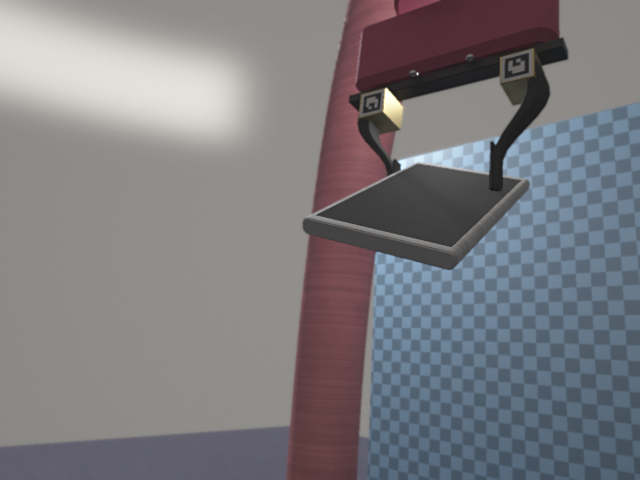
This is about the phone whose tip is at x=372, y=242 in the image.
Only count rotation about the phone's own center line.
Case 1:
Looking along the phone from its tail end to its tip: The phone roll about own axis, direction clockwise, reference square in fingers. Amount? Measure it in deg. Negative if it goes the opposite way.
-18
